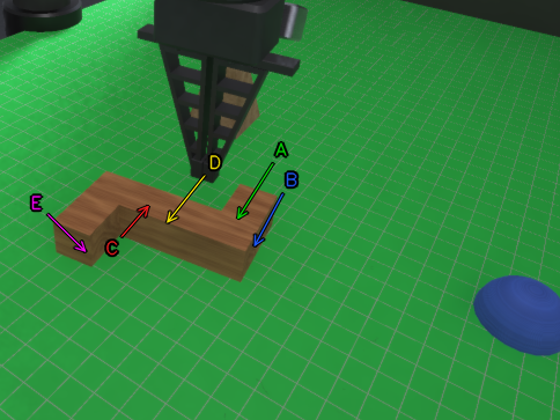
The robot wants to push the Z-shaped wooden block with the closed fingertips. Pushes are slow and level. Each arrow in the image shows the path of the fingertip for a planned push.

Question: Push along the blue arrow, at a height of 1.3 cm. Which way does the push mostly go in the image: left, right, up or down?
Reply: down

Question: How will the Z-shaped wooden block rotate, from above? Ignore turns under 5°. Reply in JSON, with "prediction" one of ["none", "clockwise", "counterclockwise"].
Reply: {"prediction": "clockwise"}
